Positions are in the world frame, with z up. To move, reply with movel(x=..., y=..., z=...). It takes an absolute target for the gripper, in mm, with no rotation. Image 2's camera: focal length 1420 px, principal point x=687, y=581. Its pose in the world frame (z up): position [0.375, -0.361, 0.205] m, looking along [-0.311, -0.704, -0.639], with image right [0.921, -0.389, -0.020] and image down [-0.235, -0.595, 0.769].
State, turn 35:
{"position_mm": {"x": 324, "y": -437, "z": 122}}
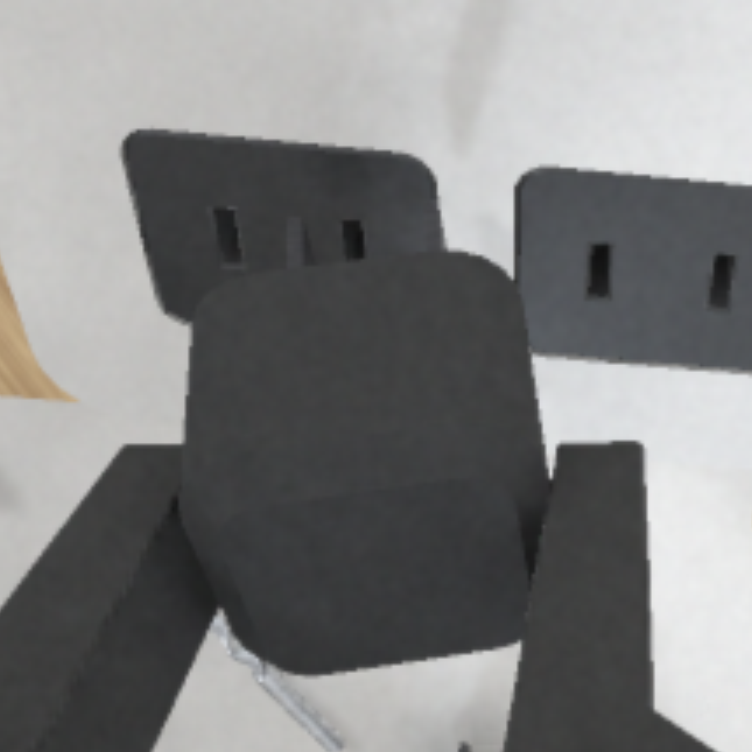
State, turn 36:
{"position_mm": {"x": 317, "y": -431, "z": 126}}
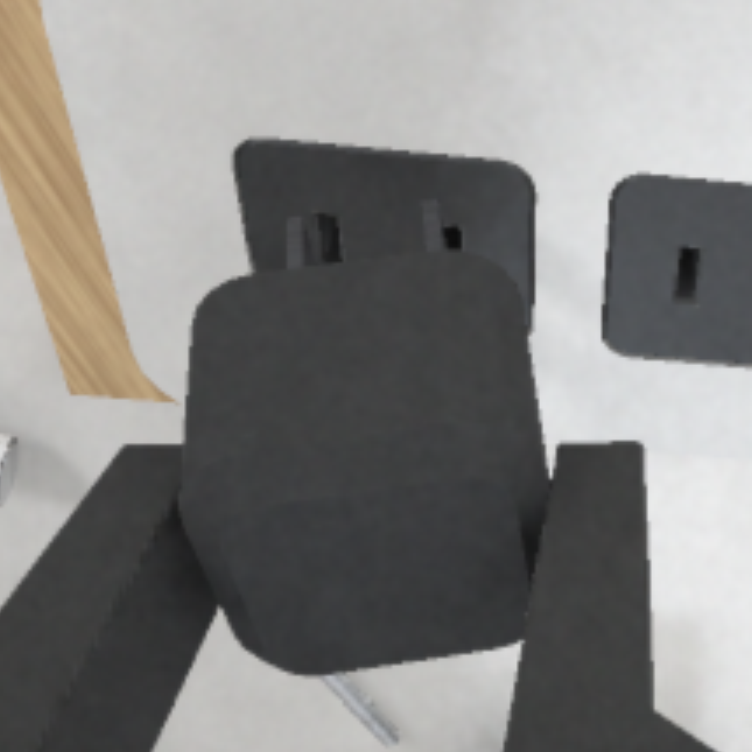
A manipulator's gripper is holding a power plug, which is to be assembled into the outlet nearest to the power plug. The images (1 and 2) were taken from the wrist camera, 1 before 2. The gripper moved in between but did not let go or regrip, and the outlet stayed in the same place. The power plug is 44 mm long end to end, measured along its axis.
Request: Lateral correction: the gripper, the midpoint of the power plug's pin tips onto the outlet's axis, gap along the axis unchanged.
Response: movel(x=313, y=-439, z=126)

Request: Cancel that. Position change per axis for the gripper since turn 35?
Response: {"x": -7, "y": 6, "z": 4}

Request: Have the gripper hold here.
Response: movel(x=317, y=-431, z=126)
